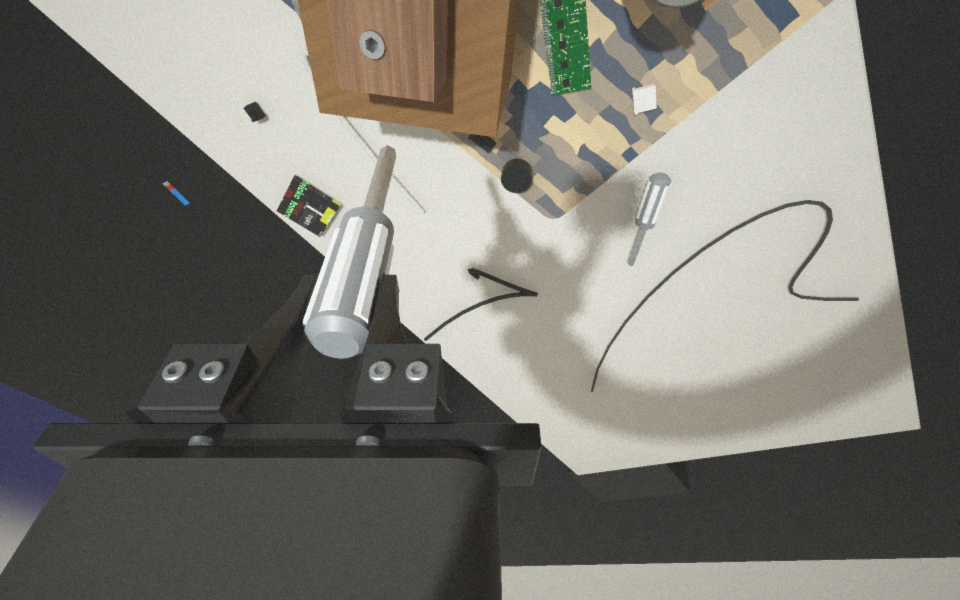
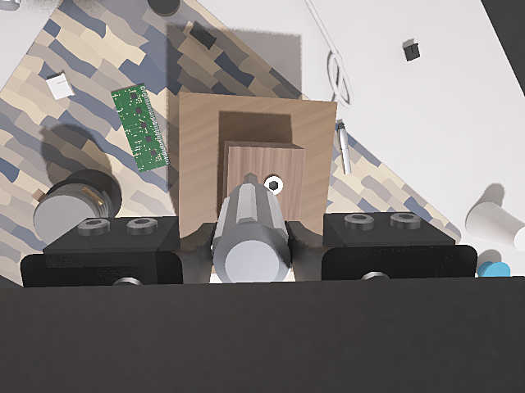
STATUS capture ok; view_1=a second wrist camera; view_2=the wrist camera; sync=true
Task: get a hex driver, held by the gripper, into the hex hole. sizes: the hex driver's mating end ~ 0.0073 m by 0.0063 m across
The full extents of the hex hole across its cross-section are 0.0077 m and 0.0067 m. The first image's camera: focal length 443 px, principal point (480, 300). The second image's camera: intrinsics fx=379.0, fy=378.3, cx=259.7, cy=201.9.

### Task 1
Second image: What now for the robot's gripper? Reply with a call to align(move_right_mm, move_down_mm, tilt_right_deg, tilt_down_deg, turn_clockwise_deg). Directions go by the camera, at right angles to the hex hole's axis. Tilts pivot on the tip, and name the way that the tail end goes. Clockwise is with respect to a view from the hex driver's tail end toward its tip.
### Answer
align(26.8, 20.1, 8, 1, 4)
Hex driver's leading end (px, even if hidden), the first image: (388, 152)
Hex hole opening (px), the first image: (371, 45)
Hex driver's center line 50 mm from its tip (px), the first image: (369, 223)
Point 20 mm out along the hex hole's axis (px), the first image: (359, 58)
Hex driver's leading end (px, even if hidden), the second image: (250, 179)
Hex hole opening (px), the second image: (273, 185)
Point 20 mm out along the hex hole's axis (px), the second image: (280, 192)
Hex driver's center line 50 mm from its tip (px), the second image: (251, 205)
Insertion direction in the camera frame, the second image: [-0.17, -0.26, 0.95]
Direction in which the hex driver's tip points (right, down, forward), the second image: [-0.03, -0.25, 0.97]
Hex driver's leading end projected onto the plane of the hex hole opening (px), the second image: (234, 158)
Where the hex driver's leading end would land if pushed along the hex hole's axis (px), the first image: (425, 89)
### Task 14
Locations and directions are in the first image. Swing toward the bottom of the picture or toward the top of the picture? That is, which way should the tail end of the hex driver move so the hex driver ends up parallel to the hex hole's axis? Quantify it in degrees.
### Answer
Up, 1°
